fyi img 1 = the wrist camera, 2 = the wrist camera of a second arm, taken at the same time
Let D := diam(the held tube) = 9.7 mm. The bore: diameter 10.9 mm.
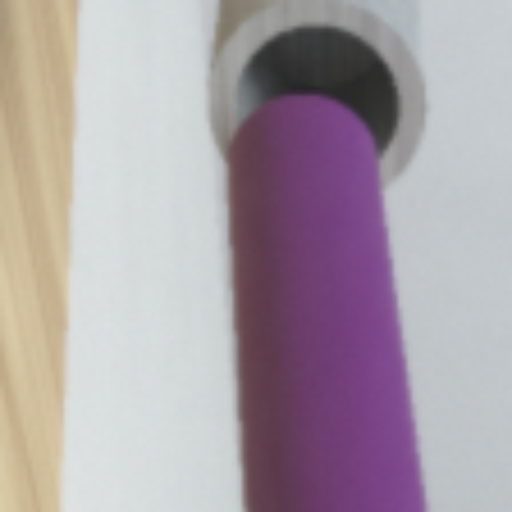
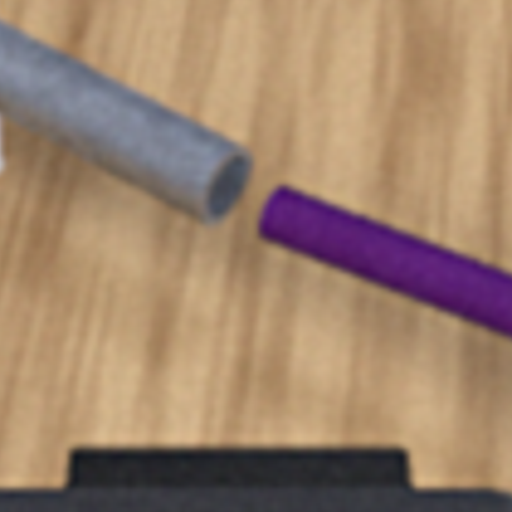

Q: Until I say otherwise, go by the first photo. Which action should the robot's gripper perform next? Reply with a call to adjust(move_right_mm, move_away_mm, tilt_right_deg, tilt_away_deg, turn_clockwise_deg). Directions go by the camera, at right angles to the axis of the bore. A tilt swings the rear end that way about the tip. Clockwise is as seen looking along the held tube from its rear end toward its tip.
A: adjust(0.8, -0.8, -3, -5, 0)
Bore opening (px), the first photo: (317, 107)
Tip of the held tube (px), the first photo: (301, 166)
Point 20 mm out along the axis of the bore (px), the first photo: (313, 218)
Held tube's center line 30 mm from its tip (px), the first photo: (324, 400)
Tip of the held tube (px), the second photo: (273, 212)
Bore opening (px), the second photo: (226, 187)
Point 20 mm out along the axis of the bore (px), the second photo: (325, 239)
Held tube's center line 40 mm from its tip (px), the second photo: (491, 298)
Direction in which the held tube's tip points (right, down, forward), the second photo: [-0.85, -0.39, 0.35]
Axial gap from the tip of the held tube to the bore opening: 9 mm
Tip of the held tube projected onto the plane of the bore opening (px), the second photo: (229, 188)
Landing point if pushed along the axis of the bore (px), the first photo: (303, 118)
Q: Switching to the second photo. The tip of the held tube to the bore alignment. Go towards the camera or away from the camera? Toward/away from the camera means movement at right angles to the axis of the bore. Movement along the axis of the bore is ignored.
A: Towards
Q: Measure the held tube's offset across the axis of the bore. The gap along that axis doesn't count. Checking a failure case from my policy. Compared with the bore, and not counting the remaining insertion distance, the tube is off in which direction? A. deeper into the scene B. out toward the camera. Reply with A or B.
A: A
